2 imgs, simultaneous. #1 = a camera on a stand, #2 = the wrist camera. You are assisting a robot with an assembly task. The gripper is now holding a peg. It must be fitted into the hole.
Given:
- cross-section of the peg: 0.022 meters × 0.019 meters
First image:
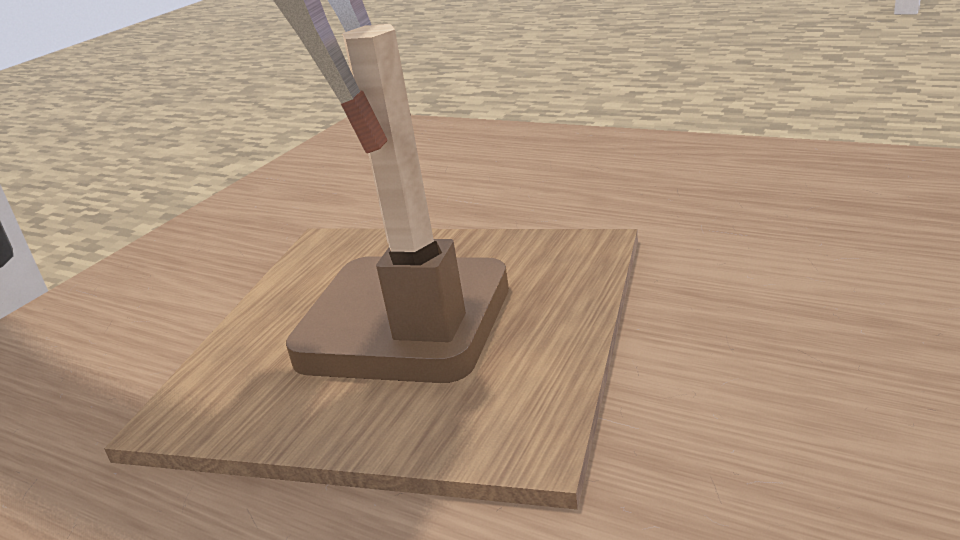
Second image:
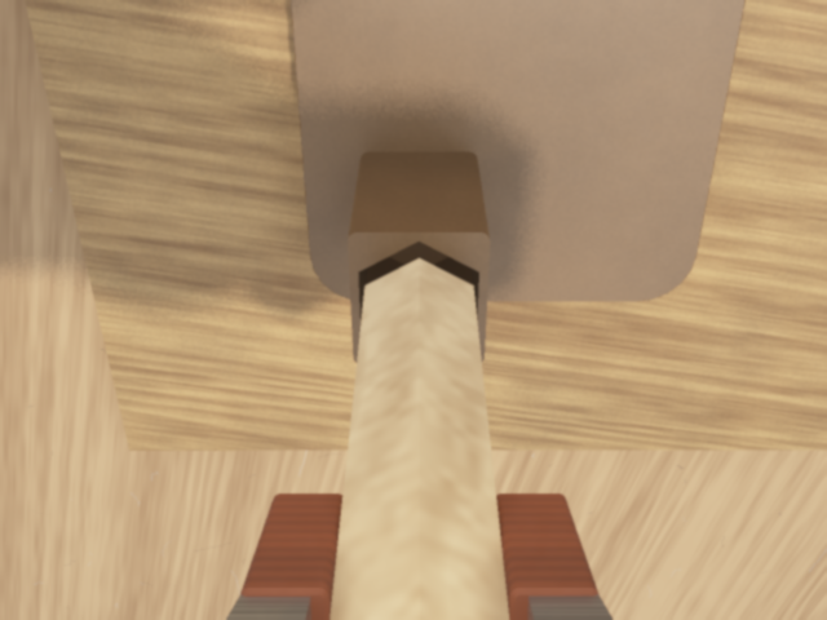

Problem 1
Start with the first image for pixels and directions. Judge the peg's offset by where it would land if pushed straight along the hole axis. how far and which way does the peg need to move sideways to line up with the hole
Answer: 1.2 mm right

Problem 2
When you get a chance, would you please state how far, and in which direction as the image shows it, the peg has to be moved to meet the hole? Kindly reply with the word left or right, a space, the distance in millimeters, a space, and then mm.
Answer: right 1.2 mm

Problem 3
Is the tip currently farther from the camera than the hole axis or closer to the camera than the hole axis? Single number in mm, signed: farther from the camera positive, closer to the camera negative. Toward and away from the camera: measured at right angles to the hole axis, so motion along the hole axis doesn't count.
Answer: 0.6

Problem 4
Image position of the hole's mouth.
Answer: (415, 252)

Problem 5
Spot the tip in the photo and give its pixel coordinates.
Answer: (410, 241)

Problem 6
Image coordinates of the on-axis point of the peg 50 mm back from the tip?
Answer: (388, 133)

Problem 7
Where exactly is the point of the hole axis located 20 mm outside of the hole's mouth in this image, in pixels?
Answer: (407, 211)

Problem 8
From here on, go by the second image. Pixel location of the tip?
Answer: (419, 312)

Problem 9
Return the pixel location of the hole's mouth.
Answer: (418, 302)

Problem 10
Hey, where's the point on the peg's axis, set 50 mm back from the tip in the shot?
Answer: (419, 516)

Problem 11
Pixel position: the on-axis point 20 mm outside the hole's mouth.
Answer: (418, 364)

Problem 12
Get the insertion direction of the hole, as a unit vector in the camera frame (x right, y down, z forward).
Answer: [0.00, -0.52, 0.85]

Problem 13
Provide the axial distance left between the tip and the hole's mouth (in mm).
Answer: 5.7 mm

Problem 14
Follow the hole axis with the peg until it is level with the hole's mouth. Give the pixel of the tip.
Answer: (419, 296)

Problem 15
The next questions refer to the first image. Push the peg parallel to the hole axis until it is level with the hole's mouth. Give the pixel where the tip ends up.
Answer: (412, 252)
